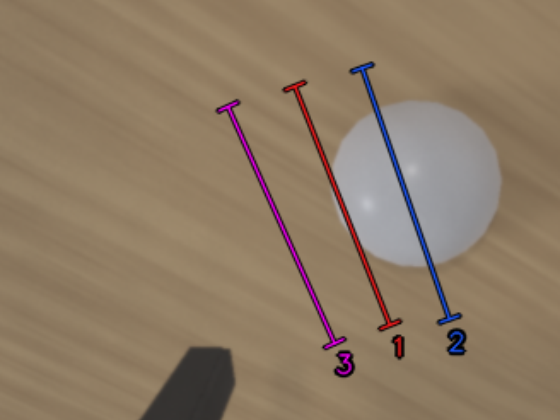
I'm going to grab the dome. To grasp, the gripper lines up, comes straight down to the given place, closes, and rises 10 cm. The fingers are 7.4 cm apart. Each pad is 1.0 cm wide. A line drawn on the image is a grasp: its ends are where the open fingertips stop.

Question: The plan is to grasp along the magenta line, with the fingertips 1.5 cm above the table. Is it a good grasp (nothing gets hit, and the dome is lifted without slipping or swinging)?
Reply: No.
